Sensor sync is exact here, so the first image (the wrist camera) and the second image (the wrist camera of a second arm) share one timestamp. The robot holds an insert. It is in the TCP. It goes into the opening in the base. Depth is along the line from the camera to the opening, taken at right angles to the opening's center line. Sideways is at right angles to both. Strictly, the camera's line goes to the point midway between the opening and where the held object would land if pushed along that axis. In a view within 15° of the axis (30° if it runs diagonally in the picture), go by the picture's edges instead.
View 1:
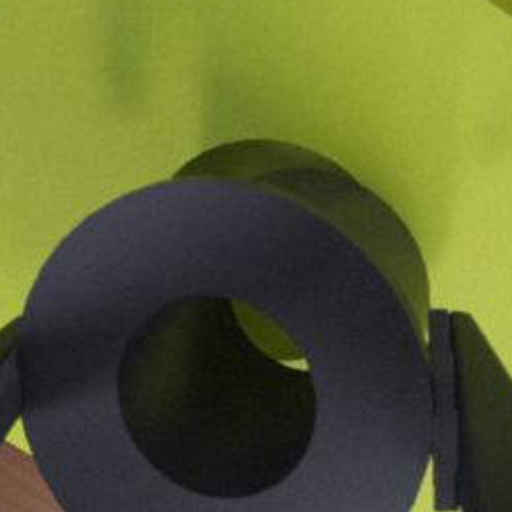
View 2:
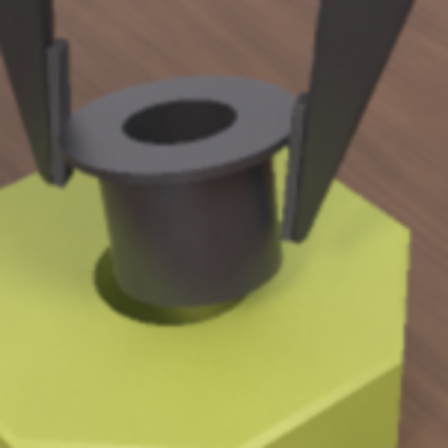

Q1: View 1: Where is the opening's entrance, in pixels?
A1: [268, 254]

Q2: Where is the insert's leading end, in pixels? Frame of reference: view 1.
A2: [306, 291]

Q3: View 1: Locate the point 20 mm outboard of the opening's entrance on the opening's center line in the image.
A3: [225, 343]

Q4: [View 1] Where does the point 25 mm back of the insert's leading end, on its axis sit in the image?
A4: [227, 382]

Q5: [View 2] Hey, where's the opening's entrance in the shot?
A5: [176, 271]

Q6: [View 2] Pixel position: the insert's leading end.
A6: [199, 265]

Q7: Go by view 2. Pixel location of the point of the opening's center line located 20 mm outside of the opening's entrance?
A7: [167, 184]

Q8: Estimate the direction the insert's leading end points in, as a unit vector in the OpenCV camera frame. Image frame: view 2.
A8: [0.09, 0.78, 0.62]

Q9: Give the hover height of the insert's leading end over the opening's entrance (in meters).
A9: 0.005 m

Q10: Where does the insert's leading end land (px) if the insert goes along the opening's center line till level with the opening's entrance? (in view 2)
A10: [200, 284]

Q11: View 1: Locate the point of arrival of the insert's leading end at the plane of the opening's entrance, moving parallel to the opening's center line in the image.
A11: [313, 273]

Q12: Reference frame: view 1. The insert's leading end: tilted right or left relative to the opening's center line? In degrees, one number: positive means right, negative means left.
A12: 10

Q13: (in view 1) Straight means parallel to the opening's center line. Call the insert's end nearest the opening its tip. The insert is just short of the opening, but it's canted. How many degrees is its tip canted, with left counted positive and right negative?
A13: -10°

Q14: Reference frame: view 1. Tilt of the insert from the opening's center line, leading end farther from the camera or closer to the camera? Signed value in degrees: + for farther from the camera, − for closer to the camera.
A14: 6

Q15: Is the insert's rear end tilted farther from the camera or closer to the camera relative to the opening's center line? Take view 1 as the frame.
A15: Closer

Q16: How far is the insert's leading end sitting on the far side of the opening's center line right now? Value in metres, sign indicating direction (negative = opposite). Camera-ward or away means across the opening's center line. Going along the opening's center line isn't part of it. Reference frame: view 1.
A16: 0.000

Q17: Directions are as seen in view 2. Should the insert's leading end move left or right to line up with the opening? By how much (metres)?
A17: Left, 0.004 m
